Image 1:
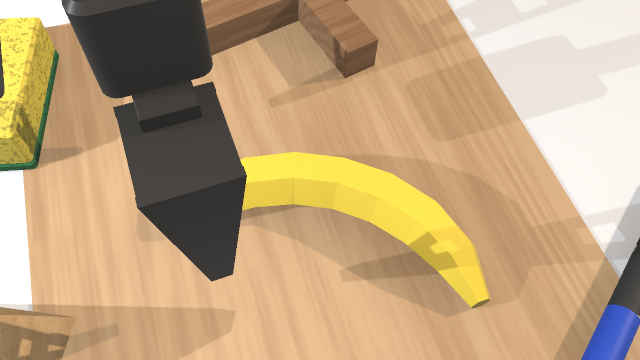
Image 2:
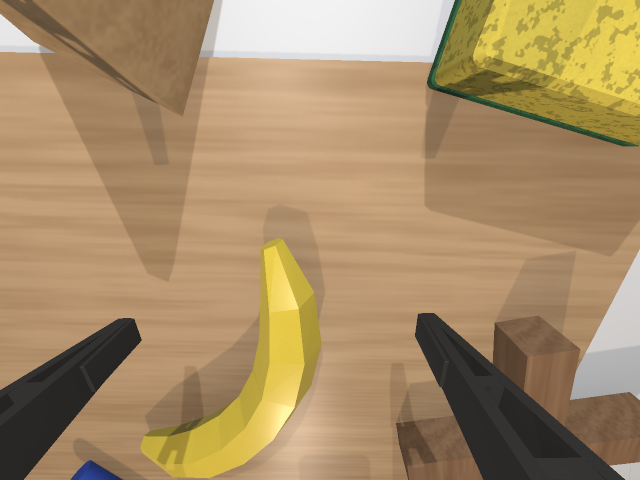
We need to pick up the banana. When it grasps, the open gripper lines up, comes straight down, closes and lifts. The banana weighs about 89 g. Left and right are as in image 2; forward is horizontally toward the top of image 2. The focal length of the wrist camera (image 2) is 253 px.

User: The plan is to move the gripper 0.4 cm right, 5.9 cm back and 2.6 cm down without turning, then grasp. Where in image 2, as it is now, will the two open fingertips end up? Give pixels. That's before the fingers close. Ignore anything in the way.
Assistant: (205, 384) and (391, 381)

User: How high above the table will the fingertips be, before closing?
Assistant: 1.0 cm

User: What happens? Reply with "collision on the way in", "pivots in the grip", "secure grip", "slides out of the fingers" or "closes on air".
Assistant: secure grip
